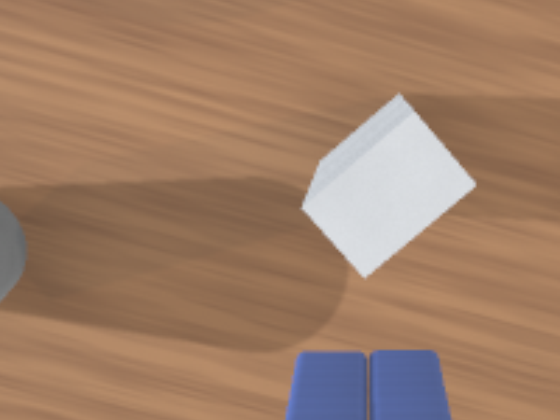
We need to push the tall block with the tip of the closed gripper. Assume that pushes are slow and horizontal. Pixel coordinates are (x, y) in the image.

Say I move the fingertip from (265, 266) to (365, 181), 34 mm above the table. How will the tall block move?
It slides along with almost no turn.
